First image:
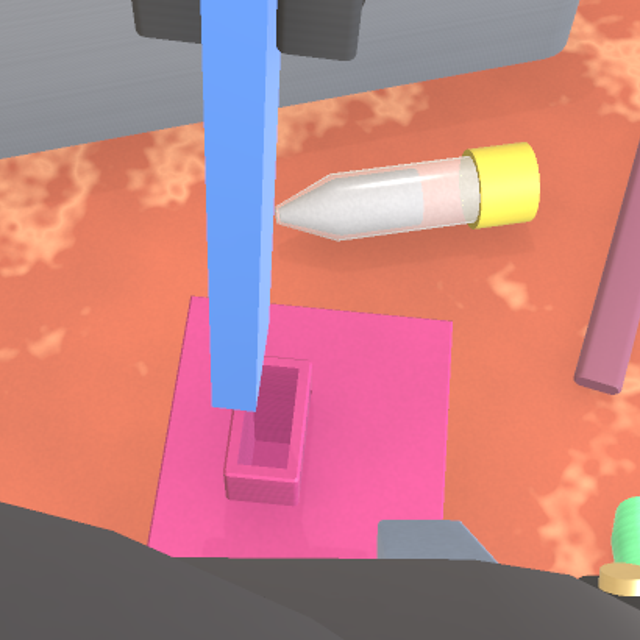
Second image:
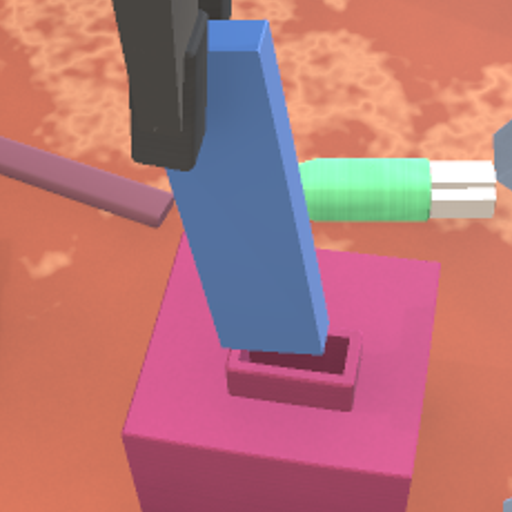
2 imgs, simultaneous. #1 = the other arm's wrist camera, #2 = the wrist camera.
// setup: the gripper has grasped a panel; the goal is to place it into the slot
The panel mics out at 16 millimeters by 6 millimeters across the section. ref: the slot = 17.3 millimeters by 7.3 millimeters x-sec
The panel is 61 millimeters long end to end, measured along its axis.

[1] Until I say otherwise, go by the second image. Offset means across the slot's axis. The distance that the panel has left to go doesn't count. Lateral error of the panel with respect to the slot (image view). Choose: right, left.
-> Left
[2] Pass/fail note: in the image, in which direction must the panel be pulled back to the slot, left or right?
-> Right
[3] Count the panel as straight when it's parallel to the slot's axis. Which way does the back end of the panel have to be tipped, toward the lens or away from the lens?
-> Toward the lens
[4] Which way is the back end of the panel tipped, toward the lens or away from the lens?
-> Away from the lens
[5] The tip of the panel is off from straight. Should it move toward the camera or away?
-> away
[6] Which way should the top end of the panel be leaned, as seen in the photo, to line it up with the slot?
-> Right
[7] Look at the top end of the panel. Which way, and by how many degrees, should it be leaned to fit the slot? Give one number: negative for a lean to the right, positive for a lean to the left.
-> -7°
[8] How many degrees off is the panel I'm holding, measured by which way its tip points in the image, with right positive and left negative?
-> 7°
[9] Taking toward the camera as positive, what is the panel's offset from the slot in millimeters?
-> 4 mm
